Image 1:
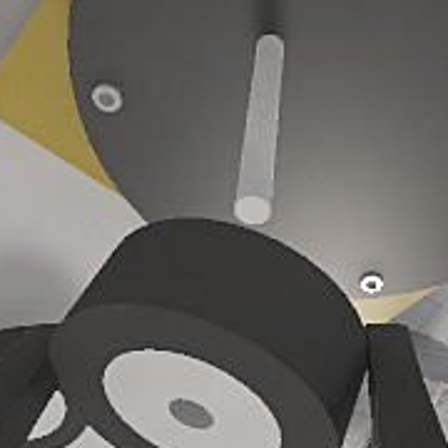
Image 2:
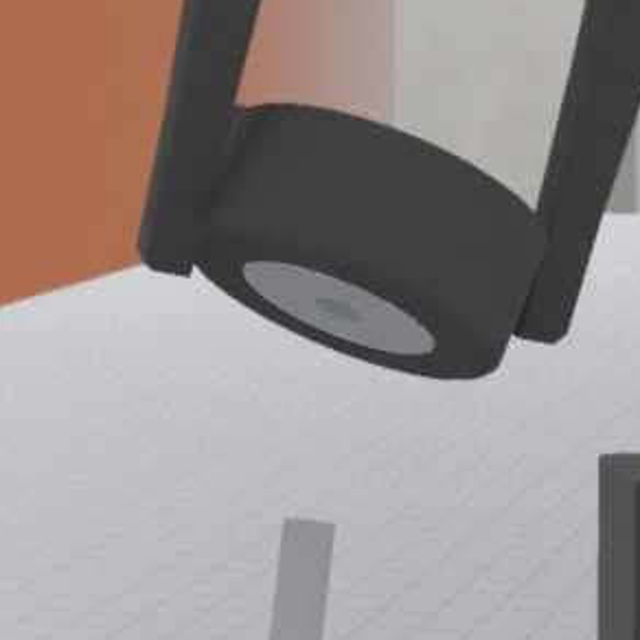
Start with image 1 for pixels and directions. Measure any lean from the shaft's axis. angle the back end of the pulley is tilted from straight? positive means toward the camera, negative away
-3°
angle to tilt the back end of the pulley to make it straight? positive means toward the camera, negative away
+3°
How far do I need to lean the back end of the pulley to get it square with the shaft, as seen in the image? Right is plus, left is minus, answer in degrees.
16°
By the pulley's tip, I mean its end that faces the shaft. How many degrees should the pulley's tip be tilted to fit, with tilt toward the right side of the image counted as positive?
-16°
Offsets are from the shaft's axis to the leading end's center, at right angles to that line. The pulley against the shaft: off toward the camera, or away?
away
